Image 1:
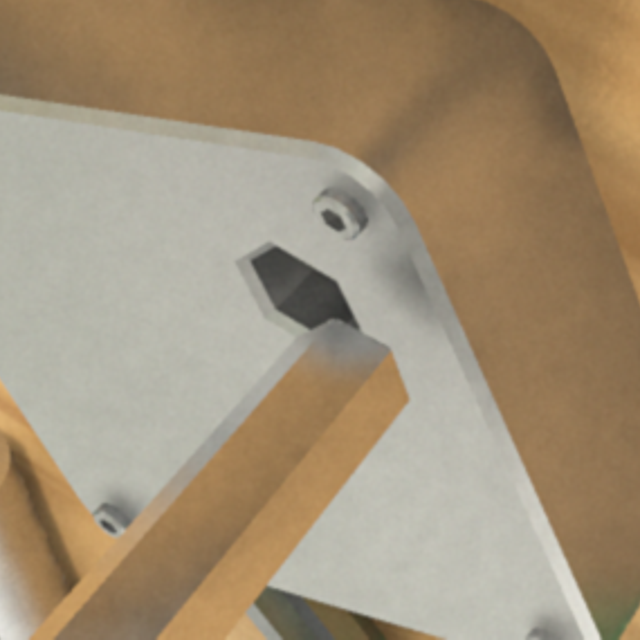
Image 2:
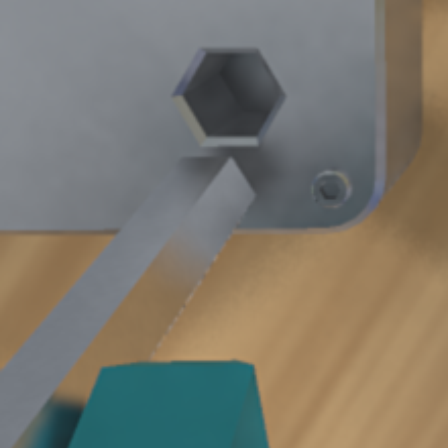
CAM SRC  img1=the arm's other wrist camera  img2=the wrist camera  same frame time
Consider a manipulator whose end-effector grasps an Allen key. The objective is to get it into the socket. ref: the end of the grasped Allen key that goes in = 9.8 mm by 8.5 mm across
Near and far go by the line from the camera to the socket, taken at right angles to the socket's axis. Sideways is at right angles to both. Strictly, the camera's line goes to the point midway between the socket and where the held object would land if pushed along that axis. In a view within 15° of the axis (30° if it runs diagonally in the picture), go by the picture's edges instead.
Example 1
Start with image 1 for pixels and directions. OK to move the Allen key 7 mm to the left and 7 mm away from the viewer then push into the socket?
No. Swing the Allen key's back end 7° away from the viewer, pivoting on its tip. Then make that move, and guide it straight in.

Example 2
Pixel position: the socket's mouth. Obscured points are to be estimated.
(299, 300)

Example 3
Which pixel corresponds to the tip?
(357, 363)

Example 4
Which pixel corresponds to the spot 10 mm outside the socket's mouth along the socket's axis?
(213, 391)

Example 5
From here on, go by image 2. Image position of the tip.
(209, 193)

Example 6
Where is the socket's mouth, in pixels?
(228, 96)

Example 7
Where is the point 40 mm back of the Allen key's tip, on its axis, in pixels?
(45, 414)

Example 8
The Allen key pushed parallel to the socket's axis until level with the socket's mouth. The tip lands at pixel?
(224, 180)

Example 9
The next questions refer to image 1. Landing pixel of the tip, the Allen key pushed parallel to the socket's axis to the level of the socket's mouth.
(392, 323)

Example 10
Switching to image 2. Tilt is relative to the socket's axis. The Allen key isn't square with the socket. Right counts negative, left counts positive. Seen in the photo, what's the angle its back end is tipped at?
-4°

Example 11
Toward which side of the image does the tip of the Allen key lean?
Left
